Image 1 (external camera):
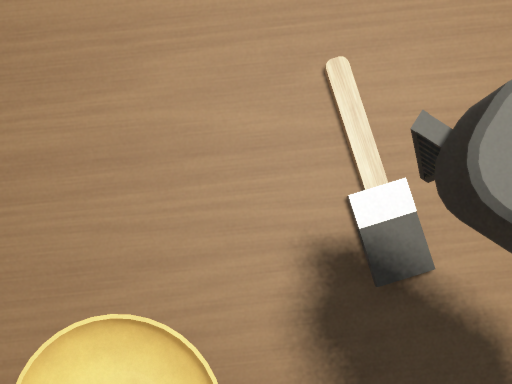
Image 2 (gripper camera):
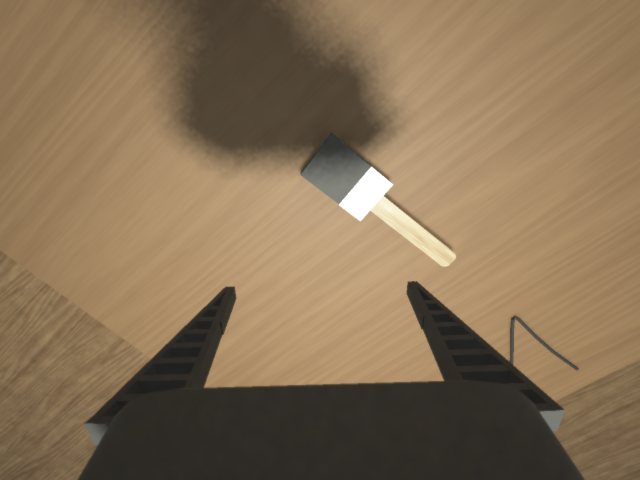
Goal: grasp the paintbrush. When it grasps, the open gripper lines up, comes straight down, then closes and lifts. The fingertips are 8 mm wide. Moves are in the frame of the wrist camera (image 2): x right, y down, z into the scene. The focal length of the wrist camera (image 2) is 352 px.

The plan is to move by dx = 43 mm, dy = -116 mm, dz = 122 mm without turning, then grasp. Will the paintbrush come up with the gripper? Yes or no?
No

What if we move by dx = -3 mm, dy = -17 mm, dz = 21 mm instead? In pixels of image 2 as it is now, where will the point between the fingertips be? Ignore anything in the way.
(316, 256)

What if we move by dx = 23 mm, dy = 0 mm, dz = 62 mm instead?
(354, 277)
